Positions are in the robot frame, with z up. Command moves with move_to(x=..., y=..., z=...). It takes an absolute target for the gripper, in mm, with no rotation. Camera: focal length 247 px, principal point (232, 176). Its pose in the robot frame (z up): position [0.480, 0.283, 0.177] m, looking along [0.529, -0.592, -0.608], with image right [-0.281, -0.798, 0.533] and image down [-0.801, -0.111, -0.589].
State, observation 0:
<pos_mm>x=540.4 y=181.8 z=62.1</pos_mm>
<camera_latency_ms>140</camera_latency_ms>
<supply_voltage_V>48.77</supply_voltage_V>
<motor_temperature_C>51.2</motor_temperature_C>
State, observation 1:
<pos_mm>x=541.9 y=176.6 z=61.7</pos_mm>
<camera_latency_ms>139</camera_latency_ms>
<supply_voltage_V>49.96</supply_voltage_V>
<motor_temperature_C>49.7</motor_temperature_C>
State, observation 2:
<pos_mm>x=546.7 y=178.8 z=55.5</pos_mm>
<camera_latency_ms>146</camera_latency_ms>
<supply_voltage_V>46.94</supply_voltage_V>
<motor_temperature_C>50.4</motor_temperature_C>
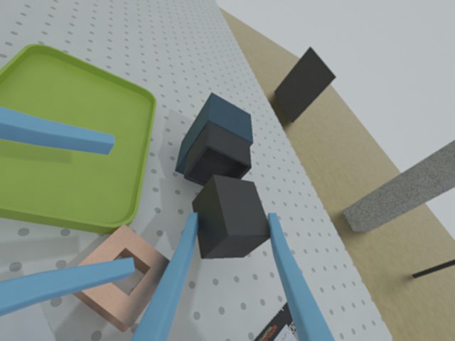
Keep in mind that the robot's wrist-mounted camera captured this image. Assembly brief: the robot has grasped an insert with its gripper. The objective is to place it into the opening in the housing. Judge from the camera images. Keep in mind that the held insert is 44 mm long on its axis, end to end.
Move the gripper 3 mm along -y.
move_to(x=546.7, y=175.8, z=55.5)
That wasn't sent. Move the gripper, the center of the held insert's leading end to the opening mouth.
move_to(x=568.0, y=175.0, z=51.6)
